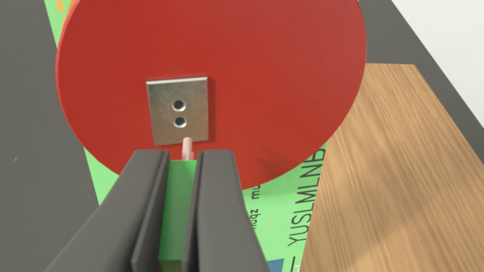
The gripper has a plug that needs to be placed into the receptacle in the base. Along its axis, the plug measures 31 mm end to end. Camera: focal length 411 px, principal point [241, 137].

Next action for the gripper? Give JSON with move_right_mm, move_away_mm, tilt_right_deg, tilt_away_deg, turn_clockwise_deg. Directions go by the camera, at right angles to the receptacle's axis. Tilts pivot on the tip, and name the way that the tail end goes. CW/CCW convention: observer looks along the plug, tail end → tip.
{"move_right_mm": -0.8, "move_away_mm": -3.1, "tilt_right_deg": 12, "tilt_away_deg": -11, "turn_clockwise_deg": 2}

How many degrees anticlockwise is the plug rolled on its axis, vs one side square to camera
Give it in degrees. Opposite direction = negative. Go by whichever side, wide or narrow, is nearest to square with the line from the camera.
7

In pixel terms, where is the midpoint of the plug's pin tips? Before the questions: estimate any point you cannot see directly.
[188, 146]

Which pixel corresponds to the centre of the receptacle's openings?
[179, 114]

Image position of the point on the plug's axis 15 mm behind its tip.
[184, 201]

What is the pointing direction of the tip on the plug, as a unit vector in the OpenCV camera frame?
[-0.02, -0.77, 0.64]

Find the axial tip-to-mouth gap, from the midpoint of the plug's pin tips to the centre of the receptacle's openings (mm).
9.3

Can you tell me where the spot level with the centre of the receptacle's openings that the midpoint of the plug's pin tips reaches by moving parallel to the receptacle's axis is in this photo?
[184, 123]
